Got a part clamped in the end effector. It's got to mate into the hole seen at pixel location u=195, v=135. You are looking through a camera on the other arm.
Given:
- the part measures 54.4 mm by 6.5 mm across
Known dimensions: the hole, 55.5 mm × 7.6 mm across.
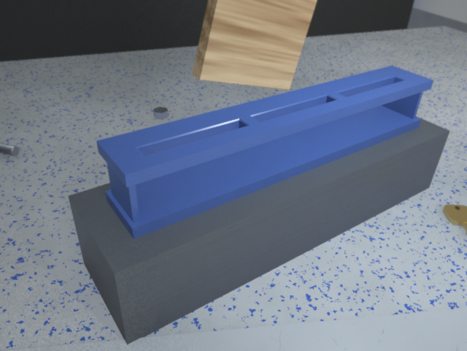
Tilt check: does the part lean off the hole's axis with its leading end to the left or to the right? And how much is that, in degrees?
Left, 12.8 deg
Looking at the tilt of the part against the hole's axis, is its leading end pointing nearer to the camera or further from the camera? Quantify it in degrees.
Nearer, 9.8 deg
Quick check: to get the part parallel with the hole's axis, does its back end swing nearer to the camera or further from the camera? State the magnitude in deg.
Nearer, 9.8 deg
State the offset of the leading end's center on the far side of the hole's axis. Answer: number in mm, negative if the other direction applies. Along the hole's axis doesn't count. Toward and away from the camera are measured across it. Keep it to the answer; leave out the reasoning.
13
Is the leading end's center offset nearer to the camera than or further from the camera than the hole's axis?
Further
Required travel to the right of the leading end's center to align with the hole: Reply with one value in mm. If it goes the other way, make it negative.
-22
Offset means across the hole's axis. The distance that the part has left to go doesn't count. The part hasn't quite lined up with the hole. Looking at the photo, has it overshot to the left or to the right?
It has overshot to the right.
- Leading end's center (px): [244, 83]
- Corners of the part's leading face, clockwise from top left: [191, 75], [280, 86], [289, 90], [199, 79]
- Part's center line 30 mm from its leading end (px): [262, 16]
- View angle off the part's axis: 80.0 deg
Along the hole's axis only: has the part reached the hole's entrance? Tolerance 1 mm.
No
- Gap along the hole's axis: 21 mm
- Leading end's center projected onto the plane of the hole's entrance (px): [242, 124]
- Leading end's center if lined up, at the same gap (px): [195, 92]
